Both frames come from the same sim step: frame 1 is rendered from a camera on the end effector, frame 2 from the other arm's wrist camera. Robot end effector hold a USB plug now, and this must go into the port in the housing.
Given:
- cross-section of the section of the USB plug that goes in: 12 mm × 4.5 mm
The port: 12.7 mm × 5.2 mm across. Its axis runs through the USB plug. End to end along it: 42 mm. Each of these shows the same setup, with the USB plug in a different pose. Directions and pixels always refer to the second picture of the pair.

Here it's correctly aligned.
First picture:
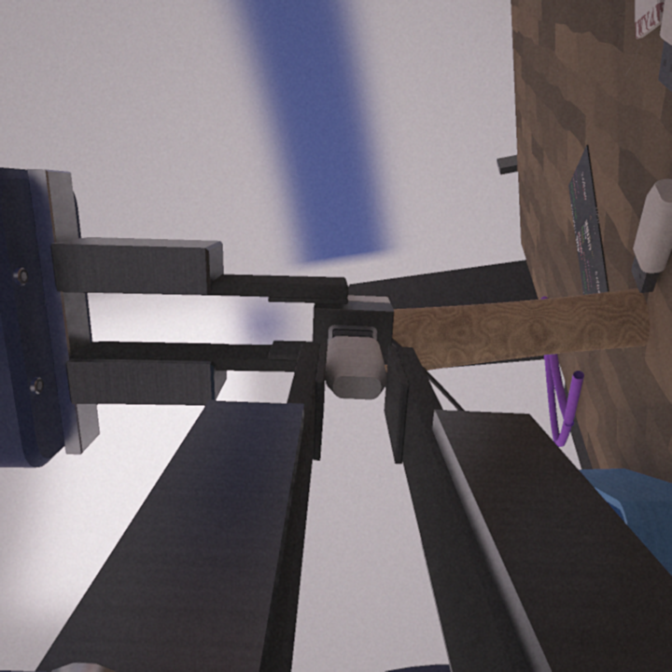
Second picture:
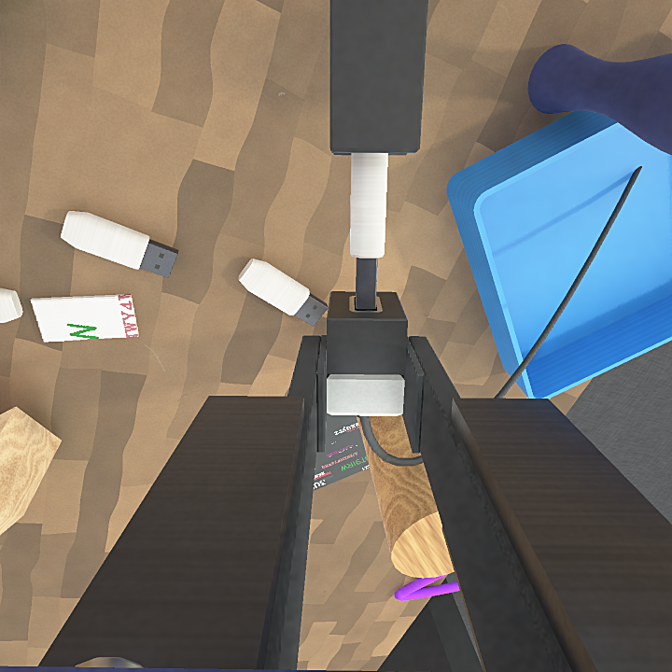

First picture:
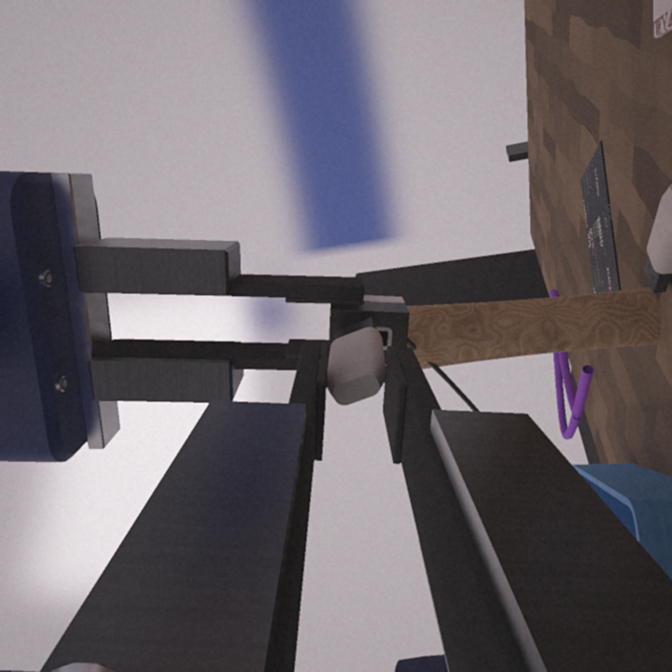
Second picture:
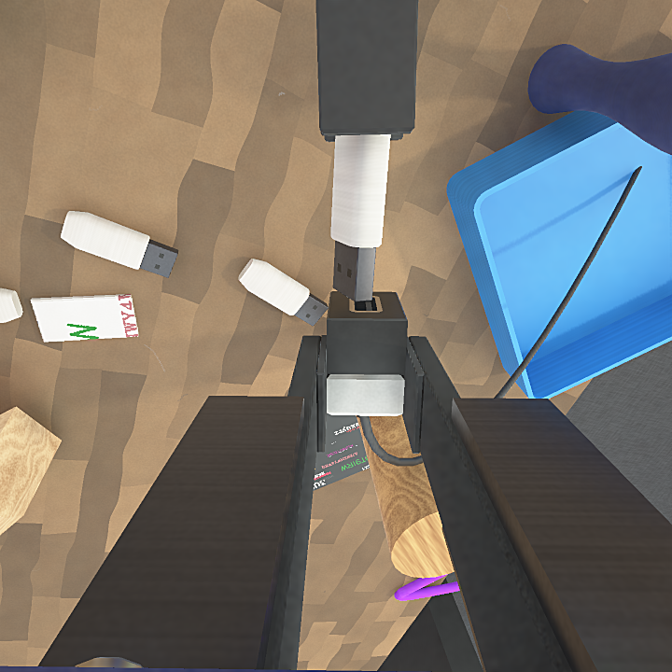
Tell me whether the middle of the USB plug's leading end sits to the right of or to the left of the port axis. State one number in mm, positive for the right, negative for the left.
-3.2
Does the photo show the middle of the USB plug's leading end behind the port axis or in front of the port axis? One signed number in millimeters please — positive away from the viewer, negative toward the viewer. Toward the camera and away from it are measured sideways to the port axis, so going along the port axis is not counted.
-4.0
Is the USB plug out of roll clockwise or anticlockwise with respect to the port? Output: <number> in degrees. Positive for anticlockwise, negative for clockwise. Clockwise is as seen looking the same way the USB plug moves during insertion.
25
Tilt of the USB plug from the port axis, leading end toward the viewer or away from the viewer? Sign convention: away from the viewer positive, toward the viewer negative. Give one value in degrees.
1
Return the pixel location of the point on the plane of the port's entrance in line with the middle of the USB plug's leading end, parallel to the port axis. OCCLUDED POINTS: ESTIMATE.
[351, 308]

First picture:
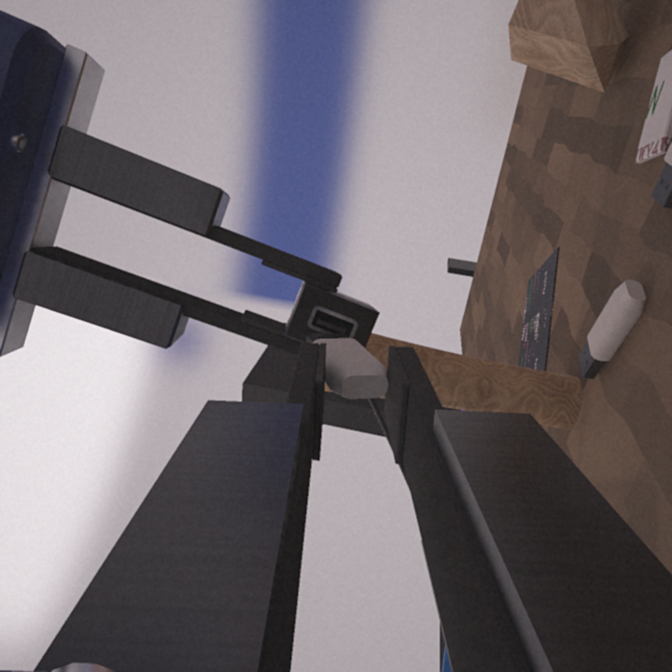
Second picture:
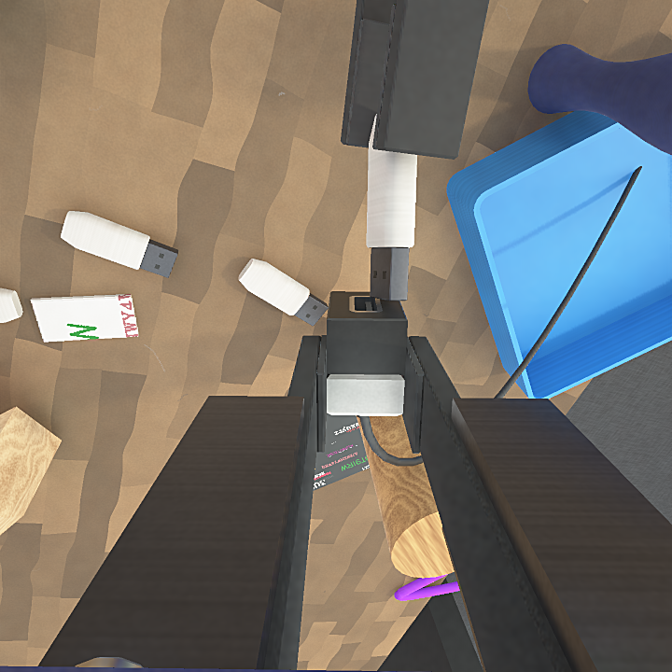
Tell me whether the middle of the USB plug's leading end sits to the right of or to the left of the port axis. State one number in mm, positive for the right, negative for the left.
5.3
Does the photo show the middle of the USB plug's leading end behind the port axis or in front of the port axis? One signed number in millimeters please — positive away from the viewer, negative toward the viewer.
-0.2
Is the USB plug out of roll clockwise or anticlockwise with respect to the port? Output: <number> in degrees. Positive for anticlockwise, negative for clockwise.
20
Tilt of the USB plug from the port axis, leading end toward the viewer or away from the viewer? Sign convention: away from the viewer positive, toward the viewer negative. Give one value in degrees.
-10
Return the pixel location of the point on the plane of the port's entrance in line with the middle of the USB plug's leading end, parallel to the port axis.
[387, 304]
